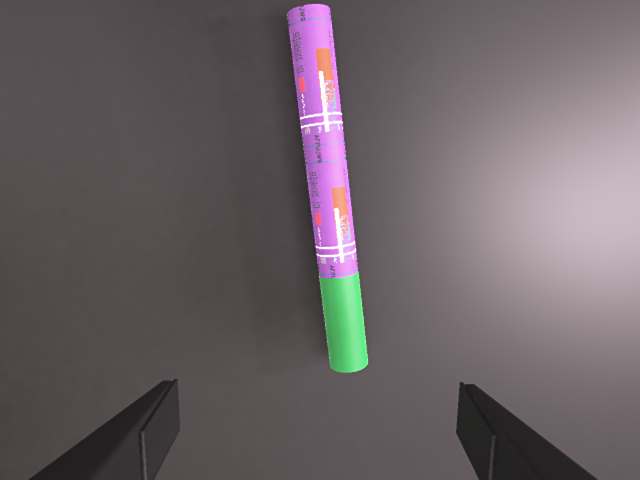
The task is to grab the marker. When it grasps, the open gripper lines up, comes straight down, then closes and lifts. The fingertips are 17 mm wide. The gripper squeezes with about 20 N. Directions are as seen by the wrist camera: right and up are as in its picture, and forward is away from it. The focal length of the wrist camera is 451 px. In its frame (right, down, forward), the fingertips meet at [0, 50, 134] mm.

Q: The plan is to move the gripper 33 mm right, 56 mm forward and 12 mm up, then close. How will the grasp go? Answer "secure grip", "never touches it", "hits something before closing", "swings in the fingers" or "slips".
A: secure grip

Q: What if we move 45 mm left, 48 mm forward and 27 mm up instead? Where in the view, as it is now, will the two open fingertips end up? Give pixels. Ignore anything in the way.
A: [105, 295] and [310, 297]

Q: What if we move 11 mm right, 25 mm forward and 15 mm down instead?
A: [231, 421] and [466, 424]
